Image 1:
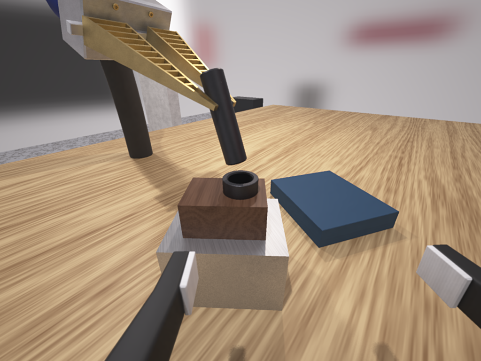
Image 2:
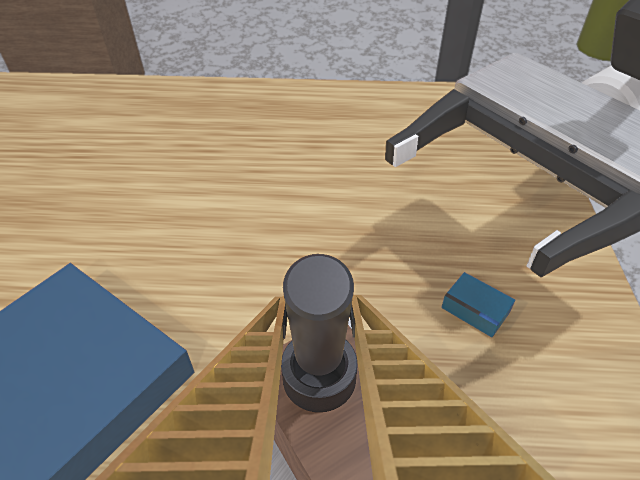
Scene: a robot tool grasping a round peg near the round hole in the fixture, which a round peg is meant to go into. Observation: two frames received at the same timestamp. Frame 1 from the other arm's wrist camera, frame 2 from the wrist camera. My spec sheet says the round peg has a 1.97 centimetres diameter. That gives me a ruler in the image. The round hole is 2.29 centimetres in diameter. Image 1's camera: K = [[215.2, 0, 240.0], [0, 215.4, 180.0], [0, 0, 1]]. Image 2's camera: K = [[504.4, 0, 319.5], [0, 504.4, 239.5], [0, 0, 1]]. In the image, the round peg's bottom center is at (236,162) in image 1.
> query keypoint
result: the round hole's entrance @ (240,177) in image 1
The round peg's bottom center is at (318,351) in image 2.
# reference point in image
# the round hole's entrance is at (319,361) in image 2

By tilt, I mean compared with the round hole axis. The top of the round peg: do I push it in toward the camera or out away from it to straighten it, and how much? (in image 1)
In toward the camera, 10.4 degrees
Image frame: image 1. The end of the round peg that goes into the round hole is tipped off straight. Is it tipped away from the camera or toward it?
toward
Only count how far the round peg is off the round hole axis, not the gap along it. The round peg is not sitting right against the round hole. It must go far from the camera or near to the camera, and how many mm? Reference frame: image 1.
Near to the camera, by 2.2 mm.
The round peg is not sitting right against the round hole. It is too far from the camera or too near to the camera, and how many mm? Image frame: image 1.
Too far from the camera, by 2.2 mm.
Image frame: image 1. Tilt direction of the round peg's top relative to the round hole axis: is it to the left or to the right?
left
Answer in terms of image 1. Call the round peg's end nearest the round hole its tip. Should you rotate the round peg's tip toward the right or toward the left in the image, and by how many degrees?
Toward the left, 14.7°
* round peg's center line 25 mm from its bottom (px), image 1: (229,134)
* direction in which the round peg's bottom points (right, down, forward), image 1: [0.26, 0.92, 0.28]
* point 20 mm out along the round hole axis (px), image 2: (318,335)
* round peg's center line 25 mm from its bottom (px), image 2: (318,335)
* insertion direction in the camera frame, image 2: [0.01, 0.70, 0.72]
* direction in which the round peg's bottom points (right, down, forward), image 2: [0.00, 0.44, 0.90]
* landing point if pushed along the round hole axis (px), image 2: (319,369)
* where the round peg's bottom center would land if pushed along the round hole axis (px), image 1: (237,176)
